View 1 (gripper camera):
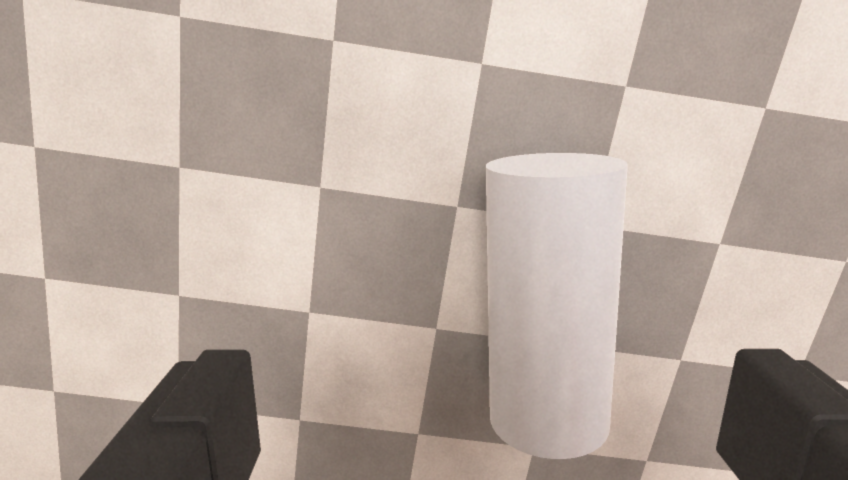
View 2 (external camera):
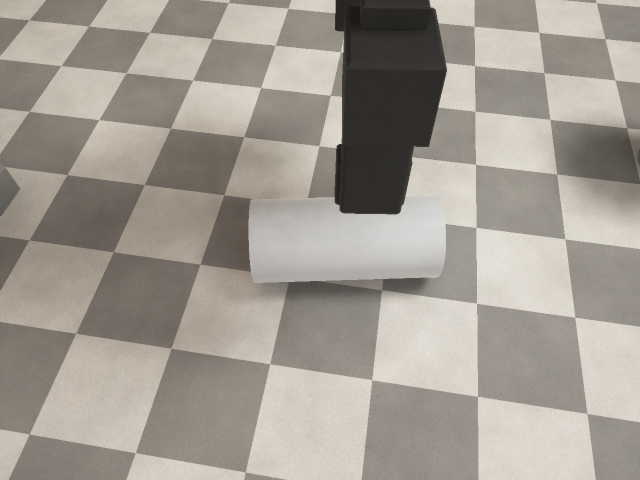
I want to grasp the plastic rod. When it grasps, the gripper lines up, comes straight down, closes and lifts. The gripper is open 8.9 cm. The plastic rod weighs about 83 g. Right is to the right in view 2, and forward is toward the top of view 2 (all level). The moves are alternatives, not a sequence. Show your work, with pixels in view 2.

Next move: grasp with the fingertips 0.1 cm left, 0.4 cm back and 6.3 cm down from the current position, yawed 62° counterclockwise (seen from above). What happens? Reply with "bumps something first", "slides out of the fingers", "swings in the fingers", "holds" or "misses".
Open fingertips: [276, 173] and [439, 245]
Their height above the table: 1.4 cm
Way in: a finger hits the plastic rod at [445, 228].
Answer: bumps something first

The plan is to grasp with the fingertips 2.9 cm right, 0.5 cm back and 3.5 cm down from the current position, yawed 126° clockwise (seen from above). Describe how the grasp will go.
Open fingertips: [342, 127] and [517, 217]
Their height above the table: 4.2 cm
Way in: clear.
Between the pads: nothing. They close 0.5 cm short of it.
Answer: The fingers miss it, and close on air.

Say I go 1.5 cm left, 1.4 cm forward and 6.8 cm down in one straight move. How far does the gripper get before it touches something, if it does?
Path of the gripper's tip: [364, 99] to [324, 185]
Height above the table: 7.7 cm to 0.9 cm
After 4.4 cm, a finger hits the plastic rod at [312, 236].
Answer: About 4.4 cm

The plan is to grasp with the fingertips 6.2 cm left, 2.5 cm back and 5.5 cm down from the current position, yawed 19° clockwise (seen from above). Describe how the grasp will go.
Open fingertips: [172, 316] and [261, 164]
Their height above the table: 2.2 cm
Way in: clear.
The fingers overlap it by 1.1 cm from their tips.
They only catch its edge, so the first finger pushes it aside.
Answer: A finger catches its edge, and pushes it aside.

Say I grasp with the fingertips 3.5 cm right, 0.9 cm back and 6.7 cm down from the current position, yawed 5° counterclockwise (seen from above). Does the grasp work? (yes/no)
Open fingertips: [411, 154] and [446, 301]
Their height above the table: 1.0 cm
Way in: clear.
The fingers overlap it by 2.8 cm from their tips.
Width at the pads: 3.7 cm
Once gripped, the pads press on it head-on.
Weight: about 83 g
Center of mass: [344, 238], 3.9 cm horizontally from the middle of where it's gripped
The pads can hold that.
Answer: yes
